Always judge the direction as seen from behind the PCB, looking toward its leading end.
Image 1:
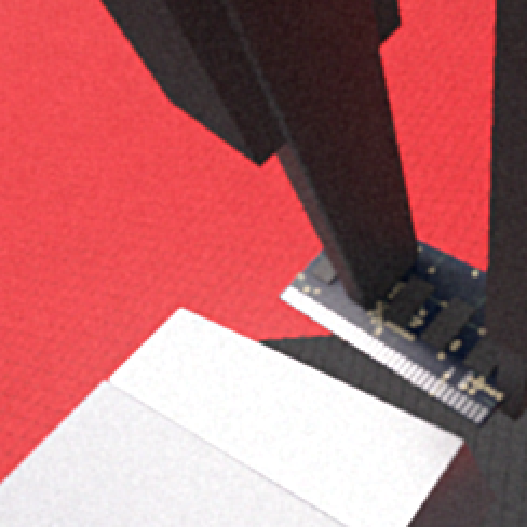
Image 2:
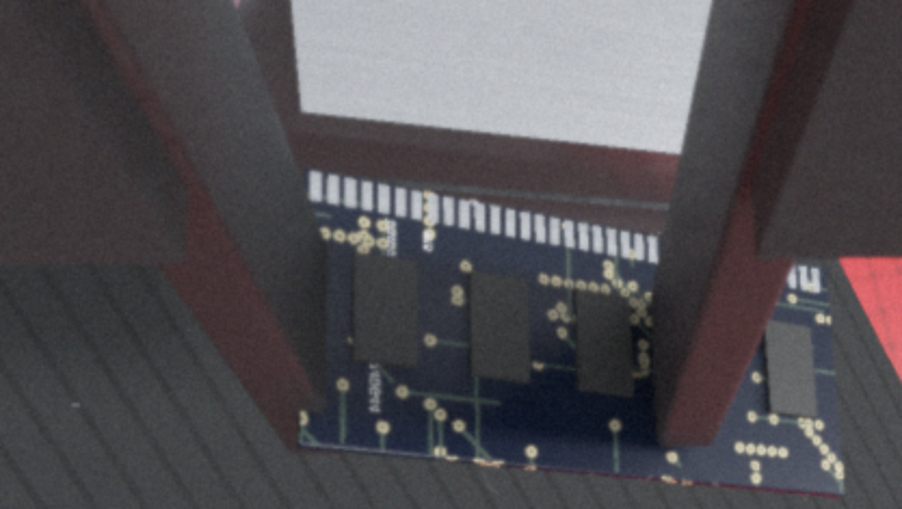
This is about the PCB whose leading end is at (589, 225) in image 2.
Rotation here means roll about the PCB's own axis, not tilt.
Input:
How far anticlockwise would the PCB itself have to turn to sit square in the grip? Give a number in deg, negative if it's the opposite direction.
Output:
22

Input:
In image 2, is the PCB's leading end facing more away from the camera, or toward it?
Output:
Away
